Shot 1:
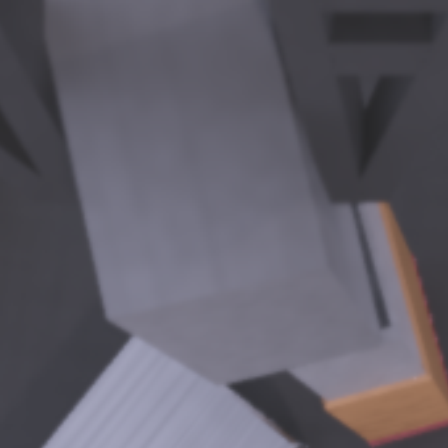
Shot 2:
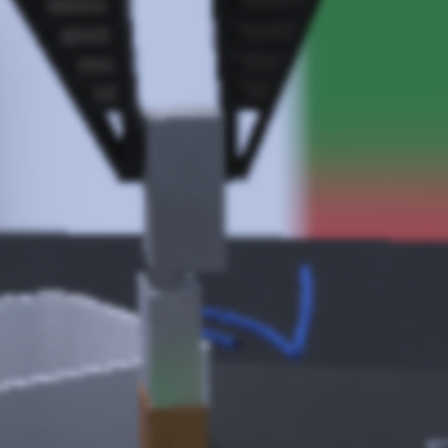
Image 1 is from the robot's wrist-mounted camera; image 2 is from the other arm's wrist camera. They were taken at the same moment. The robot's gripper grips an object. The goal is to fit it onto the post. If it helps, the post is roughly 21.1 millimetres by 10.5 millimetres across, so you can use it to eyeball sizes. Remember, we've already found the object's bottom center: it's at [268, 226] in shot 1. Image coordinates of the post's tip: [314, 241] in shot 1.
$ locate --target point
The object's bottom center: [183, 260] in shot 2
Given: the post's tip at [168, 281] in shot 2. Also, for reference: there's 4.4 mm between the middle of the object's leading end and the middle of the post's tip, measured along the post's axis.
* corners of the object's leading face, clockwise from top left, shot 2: [143, 250], [212, 247], [226, 271], [151, 274]

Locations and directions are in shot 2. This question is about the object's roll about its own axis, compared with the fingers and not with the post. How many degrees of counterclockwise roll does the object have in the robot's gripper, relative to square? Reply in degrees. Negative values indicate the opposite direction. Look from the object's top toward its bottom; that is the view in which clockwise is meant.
14
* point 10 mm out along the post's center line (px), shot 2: [167, 232]

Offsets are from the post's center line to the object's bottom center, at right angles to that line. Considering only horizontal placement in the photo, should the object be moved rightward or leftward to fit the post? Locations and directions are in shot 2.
It should be moved leftward.

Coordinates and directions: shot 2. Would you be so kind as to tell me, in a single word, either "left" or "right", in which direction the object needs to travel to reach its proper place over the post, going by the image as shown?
left
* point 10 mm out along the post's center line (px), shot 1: [293, 213]
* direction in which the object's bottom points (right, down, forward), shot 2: [0.03, 0.99, 0.13]

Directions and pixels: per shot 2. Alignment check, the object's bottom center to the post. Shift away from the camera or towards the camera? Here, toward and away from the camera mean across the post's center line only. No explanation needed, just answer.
away

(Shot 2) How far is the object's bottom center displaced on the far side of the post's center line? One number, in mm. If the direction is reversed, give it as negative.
-0.8
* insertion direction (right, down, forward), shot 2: [0.03, 0.99, 0.12]

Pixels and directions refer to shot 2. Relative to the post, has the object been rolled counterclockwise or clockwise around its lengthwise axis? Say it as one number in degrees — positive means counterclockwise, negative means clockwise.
-2
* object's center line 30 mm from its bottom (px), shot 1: [176, 109]
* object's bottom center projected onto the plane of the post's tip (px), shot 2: [184, 281]
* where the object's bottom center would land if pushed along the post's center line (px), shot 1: [278, 238]

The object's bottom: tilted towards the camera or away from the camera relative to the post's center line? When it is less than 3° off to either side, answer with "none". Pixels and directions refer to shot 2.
none
